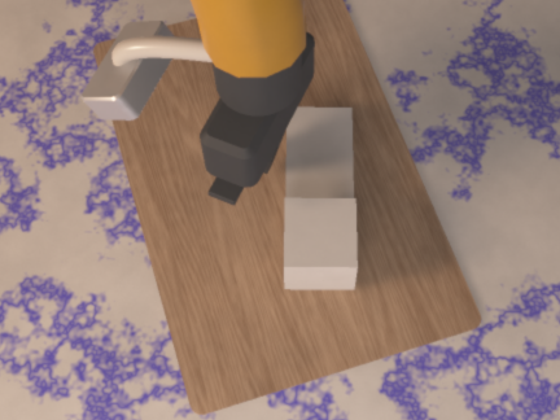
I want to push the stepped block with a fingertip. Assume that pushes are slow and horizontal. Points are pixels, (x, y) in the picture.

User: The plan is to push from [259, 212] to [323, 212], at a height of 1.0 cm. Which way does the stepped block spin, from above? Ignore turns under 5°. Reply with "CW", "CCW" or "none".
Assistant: none
